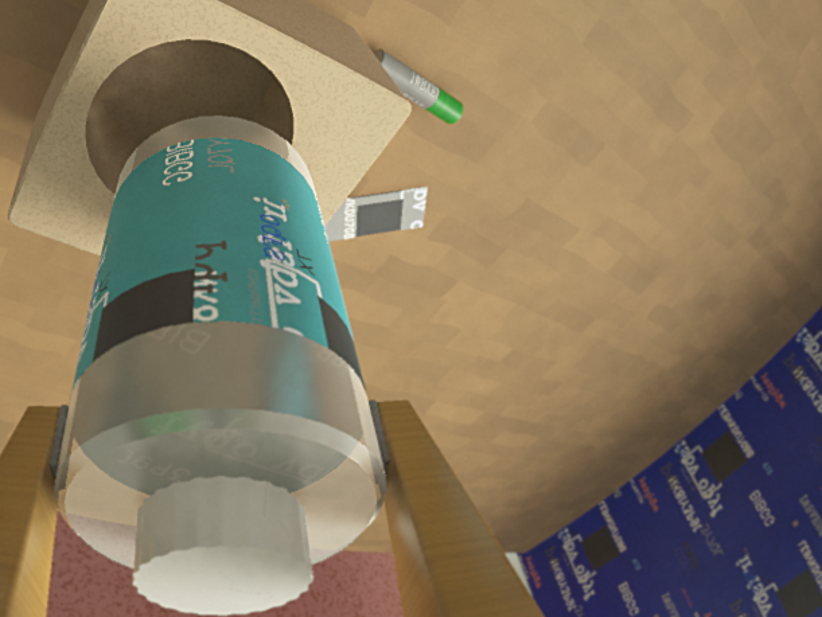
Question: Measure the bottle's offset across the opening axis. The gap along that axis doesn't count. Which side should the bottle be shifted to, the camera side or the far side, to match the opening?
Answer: The camera side, 17.0 mm.
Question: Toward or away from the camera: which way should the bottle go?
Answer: Toward the camera
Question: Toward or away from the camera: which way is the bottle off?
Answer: Away from the camera
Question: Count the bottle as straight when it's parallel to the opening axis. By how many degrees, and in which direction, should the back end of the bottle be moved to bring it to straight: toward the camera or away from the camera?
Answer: 5°, away from the camera
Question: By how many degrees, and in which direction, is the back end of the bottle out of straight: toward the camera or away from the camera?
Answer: 5°, toward the camera
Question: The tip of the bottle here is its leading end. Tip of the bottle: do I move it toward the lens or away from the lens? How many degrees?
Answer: Toward the lens, 5°
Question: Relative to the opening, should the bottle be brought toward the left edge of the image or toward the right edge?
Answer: It should be brought toward the left edge.
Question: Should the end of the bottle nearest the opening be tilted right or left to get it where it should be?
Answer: left
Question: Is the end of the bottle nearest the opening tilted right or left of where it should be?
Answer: right
